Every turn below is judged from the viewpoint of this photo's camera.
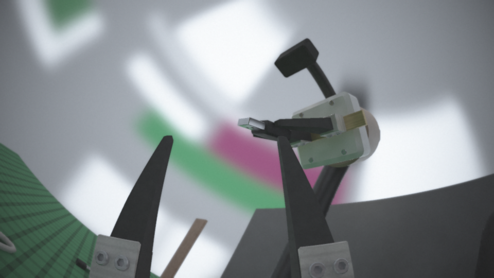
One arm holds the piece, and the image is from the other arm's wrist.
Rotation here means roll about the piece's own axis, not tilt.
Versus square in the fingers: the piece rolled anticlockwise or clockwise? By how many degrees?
17° clockwise
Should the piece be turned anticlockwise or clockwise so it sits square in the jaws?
Anticlockwise
